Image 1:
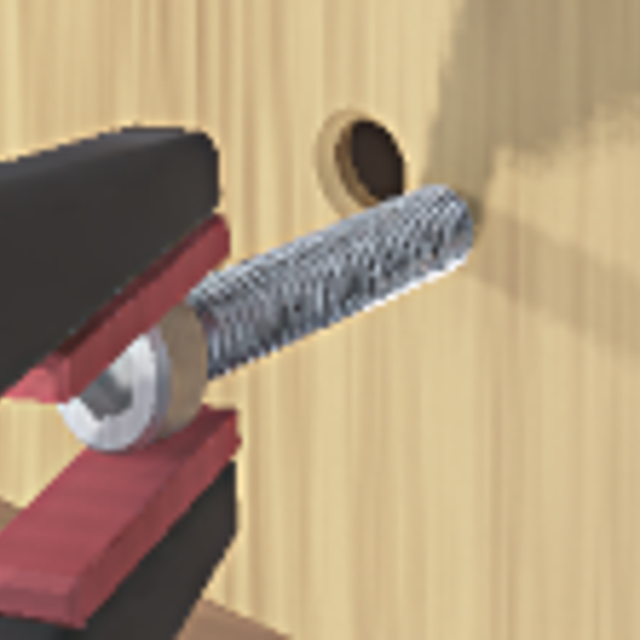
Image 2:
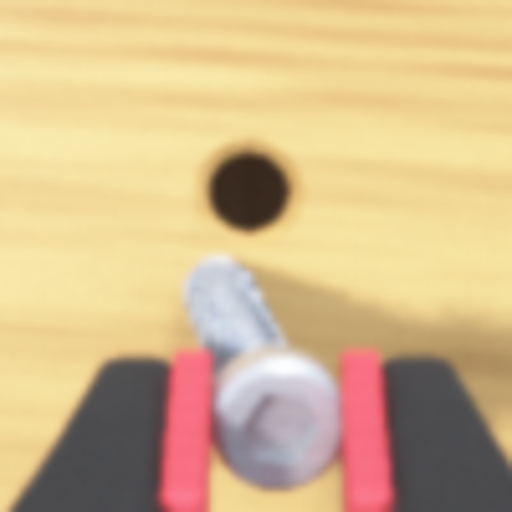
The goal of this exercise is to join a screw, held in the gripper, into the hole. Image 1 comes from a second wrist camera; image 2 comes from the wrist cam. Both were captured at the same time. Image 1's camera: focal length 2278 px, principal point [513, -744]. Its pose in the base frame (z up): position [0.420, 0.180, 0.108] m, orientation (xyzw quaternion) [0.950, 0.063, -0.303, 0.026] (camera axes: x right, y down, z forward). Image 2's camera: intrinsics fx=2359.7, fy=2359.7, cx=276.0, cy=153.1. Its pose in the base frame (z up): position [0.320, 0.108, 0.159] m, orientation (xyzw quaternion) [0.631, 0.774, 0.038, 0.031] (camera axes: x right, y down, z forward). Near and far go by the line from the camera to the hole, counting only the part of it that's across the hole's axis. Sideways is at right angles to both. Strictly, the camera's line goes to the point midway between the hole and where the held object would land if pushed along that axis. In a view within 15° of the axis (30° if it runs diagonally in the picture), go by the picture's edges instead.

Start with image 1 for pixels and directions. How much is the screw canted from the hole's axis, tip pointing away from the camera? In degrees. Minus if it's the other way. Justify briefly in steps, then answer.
Tip at [441, 226]
30 mm back along its center line: [120, 366]
If it were straight, that would be at [78, 440]
The difference has a component of 60.2 px nearer to the camera
At about 13.34 px/mm, that's 60.2 / 13.34 = 4.5 mm
Its tail end leans asin(4.5 / 30) = 9° that way, so its tip points further from the camera
Answer: 9
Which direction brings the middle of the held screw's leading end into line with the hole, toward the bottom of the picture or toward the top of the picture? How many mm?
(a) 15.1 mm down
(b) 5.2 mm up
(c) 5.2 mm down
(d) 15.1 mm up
b
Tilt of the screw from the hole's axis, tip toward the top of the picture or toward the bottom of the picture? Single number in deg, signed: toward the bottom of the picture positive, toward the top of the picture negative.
4
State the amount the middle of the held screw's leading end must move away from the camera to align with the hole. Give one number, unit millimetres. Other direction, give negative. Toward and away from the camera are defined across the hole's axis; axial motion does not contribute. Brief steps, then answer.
Tip at [441, 226], hole at [361, 170]
Gap along the axis ≈ 0.5 mm
Pushed straight in, it lands at [447, 223]
Its miss has a component of 55.5 px nearer to the camera
Scale that way ≈ 12.01 px/mm
Offset = 55.5 / 12.01 = 4.6 mm
Answer: 4.6
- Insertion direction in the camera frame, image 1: [0.58, -0.01, 0.81]
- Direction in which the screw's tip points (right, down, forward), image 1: [0.50, 0.13, 0.85]
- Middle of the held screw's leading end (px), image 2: [218, 290]
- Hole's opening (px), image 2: [248, 194]
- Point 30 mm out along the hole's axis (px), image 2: [242, 255]
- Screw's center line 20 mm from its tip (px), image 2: [255, 372]
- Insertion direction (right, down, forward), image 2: [0.00, -0.10, 1.00]
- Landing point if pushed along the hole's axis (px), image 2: [218, 289]
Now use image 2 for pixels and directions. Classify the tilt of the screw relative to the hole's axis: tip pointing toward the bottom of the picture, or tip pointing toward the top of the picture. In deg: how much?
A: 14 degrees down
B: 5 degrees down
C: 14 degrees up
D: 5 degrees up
D
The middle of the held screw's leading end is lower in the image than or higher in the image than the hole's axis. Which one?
Lower
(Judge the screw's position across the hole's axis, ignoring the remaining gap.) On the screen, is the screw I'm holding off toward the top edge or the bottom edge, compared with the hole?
bottom
